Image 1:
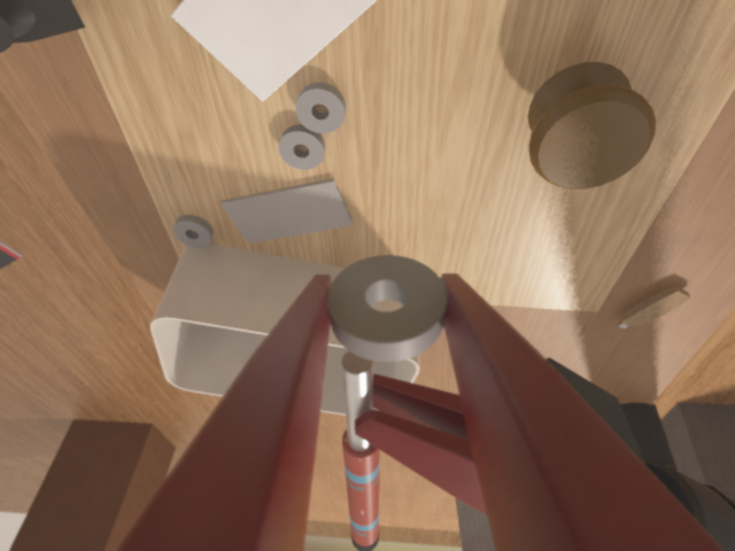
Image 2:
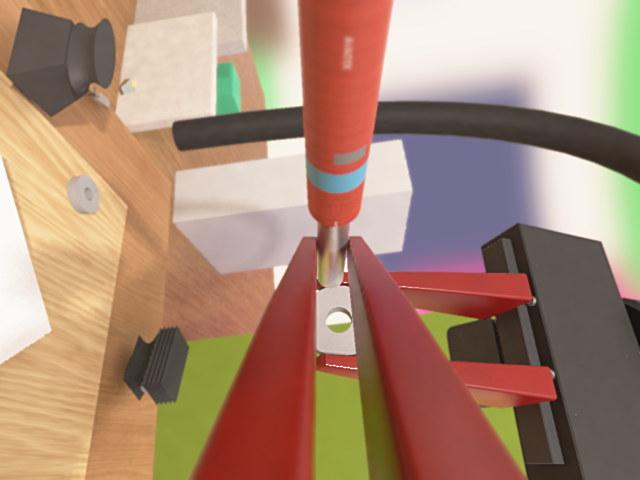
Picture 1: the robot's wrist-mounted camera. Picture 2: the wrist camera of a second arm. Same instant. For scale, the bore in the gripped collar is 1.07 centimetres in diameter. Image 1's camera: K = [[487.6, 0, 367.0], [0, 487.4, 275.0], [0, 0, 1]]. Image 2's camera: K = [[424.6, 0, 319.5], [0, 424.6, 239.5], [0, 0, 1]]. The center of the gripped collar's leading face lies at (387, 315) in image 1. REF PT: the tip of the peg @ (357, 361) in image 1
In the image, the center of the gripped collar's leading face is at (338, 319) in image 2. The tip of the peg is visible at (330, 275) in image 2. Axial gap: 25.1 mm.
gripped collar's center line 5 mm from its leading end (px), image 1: (386, 302)
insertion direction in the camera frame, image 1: [0.01, 0.72, 0.69]
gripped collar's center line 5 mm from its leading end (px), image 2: (338, 322)
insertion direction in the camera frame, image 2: [0.00, -0.47, -0.89]
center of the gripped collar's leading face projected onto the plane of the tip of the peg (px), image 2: (341, 298)
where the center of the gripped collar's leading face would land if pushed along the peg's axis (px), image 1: (386, 371)

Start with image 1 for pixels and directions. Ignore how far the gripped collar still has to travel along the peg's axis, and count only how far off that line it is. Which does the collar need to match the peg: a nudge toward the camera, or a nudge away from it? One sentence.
It needs a nudge away from the camera.

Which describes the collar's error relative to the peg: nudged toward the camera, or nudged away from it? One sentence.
It's nudged toward the camera.

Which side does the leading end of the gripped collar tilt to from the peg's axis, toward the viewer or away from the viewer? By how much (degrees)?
away, 1.4°

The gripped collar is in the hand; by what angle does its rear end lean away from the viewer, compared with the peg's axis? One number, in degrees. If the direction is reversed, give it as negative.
-1.4

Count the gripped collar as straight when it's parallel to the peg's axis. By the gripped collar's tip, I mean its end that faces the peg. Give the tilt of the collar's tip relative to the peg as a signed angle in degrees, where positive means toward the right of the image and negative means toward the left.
+2.2°

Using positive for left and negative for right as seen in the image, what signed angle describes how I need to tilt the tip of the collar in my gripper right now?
2.2°
